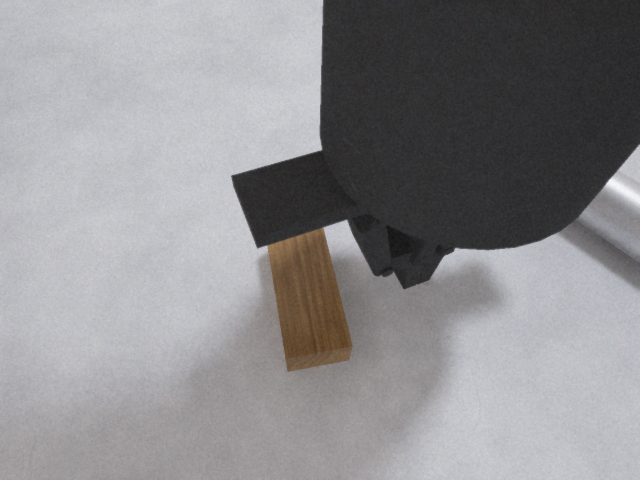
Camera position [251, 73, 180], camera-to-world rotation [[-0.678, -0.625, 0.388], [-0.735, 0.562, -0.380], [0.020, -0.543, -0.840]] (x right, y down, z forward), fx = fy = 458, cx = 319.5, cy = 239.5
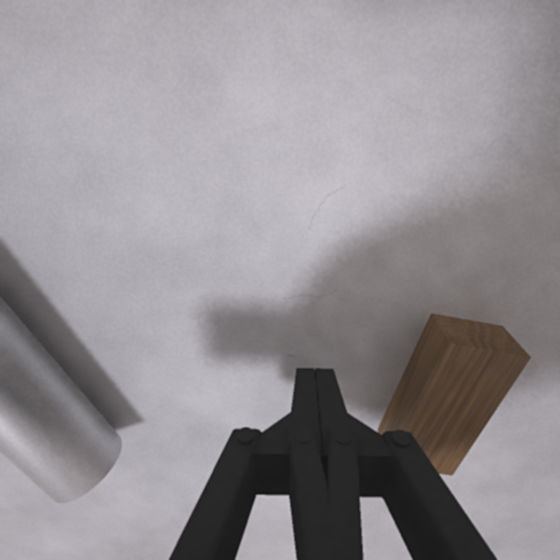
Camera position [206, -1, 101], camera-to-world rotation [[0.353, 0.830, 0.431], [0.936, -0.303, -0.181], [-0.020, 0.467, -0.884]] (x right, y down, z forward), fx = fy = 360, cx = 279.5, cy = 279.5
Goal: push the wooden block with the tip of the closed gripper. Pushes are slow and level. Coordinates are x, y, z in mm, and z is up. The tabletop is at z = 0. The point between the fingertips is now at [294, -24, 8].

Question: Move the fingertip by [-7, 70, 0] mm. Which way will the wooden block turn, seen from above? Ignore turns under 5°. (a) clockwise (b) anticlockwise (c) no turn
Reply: a

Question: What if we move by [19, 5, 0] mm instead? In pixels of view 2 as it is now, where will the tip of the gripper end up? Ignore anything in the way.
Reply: [344, 421]

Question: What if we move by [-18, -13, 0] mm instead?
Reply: [260, 359]

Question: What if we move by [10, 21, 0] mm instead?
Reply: [381, 392]

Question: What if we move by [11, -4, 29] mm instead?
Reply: [317, 489]
